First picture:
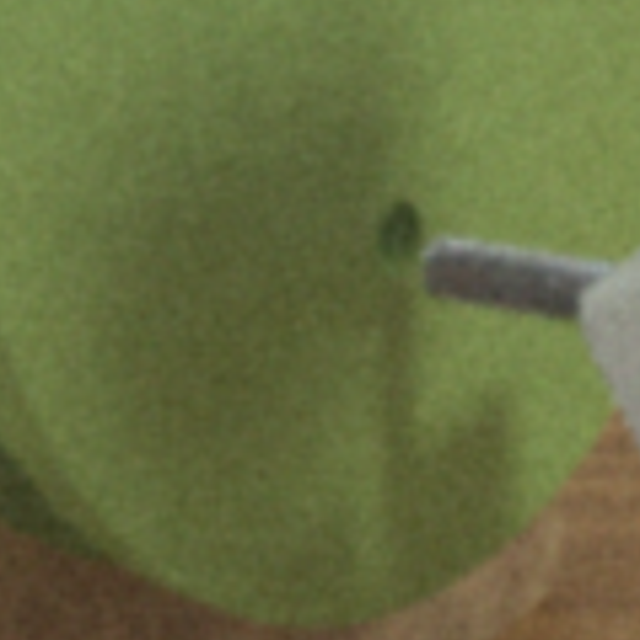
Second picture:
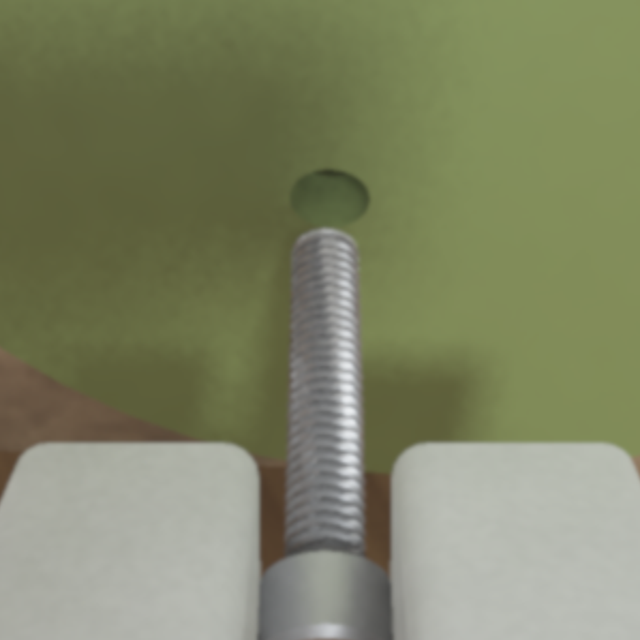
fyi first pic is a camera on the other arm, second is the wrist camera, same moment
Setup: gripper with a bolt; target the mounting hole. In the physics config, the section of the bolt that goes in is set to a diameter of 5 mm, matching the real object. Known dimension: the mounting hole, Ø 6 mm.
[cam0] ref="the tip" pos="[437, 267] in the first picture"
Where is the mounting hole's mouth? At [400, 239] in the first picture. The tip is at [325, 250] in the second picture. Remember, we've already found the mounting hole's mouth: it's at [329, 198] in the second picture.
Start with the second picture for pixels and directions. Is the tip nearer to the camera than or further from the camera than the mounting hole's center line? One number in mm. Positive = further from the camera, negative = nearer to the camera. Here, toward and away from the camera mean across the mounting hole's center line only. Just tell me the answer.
+1.8
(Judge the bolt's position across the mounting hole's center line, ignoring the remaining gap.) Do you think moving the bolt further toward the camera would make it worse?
No
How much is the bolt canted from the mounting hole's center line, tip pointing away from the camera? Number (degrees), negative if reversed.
0
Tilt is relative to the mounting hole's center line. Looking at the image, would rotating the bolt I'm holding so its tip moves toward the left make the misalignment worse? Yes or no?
Yes
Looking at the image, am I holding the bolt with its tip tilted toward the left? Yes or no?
Yes
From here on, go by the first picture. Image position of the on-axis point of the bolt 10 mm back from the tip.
[546, 286]
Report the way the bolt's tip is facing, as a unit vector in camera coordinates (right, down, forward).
[-0.91, -0.17, 0.39]
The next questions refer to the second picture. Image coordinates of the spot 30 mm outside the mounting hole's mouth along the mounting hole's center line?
[313, 556]
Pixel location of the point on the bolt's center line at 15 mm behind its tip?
[325, 416]
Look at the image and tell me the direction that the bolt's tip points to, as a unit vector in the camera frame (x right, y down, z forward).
[0.00, -0.64, 0.77]
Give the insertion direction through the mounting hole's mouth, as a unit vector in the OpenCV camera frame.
[0.03, -0.64, 0.77]
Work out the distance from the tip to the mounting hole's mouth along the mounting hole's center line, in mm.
3.6
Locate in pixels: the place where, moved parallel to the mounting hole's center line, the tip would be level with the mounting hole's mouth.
[326, 215]
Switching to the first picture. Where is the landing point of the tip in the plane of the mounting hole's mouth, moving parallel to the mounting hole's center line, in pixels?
[401, 261]
